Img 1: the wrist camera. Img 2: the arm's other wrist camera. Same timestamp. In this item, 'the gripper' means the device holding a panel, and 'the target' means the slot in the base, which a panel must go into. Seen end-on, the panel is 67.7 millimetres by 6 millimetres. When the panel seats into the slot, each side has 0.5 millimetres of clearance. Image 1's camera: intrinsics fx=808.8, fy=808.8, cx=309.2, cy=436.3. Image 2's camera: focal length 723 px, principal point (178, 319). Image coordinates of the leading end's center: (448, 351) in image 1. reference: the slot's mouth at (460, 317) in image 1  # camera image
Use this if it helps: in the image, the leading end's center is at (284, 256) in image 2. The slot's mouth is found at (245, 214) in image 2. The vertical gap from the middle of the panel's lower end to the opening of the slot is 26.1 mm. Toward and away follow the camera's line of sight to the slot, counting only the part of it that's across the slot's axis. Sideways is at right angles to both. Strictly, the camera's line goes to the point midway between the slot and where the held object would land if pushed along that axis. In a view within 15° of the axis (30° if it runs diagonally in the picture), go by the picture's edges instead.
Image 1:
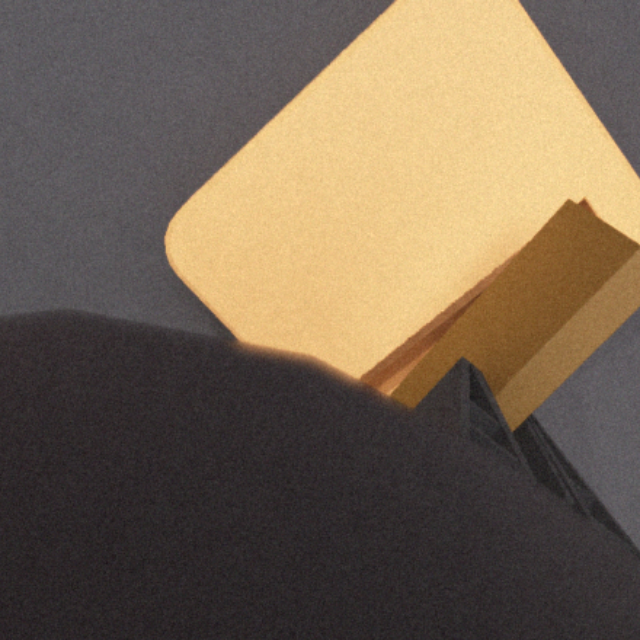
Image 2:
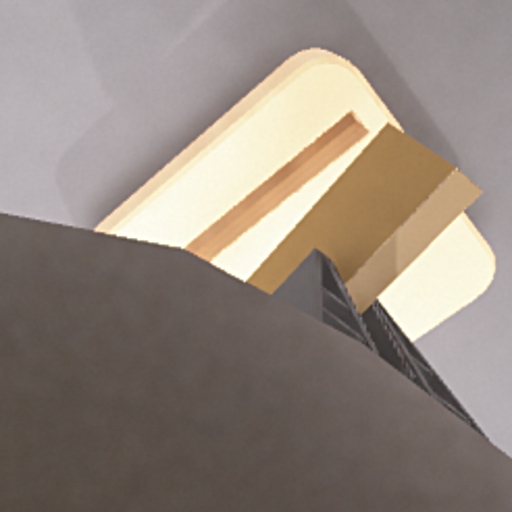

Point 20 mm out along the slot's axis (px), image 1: (476, 347)
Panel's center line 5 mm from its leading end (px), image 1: (451, 360)
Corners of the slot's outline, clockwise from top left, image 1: (331, 401), (584, 198), (603, 224), (350, 422)
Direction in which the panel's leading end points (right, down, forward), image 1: [0.04, -0.43, 0.90]
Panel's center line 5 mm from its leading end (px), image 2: (287, 265)
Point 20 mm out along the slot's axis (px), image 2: (251, 241)
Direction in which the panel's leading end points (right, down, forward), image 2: [-0.01, -0.43, 0.90]
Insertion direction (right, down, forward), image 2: [0.02, -0.43, 0.90]
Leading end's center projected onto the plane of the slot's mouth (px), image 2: (272, 219)
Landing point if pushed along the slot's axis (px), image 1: (431, 312)
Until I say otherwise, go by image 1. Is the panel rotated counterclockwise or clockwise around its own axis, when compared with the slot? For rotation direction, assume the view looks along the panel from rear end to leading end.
Counterclockwise
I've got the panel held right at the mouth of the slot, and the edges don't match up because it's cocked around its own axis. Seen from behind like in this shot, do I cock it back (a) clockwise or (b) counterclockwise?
a
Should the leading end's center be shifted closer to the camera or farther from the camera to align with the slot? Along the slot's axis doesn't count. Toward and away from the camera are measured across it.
Farther
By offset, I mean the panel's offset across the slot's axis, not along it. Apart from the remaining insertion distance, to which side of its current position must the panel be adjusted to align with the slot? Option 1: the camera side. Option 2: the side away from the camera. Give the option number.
2
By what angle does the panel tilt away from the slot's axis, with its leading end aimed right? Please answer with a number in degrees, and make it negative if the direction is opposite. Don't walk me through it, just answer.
1
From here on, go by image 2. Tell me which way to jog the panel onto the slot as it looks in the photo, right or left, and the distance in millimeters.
Left, 5.9 millimeters
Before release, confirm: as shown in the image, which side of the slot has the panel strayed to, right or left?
Right
